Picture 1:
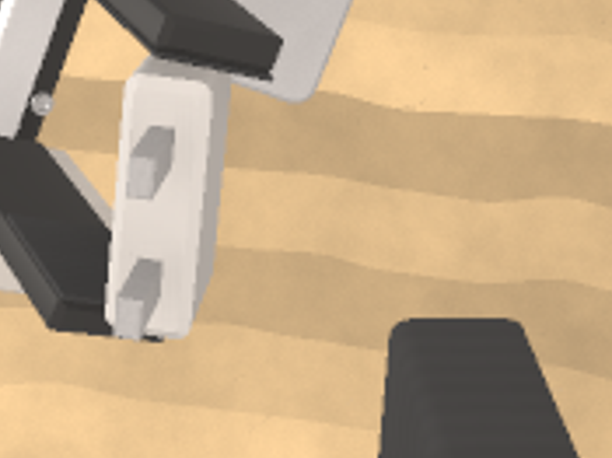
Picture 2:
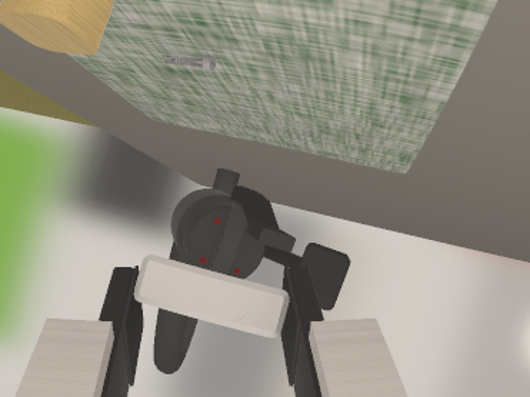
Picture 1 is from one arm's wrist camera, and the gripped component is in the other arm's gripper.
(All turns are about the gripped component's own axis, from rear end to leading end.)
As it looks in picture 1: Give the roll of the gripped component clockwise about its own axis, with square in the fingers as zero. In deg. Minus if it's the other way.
-15.4
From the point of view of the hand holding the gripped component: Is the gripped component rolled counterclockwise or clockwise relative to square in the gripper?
clockwise
